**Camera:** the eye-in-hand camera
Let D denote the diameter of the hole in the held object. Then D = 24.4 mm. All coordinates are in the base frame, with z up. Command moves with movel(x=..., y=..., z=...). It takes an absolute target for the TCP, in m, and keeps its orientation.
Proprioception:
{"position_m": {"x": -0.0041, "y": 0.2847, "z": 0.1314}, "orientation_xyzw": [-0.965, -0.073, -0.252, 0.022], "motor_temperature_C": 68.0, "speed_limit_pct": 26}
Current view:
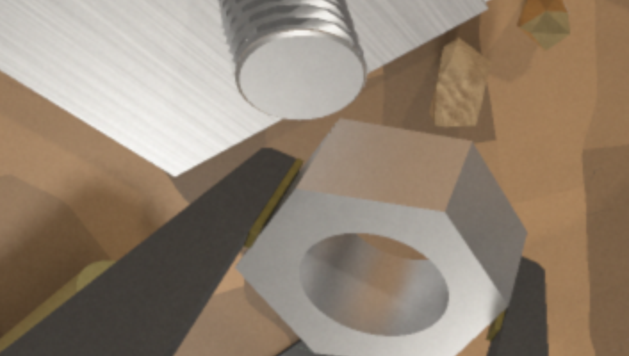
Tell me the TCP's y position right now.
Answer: 0.2847 m
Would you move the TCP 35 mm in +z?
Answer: movel(x=-0.0041, y=0.2847, z=0.1664)
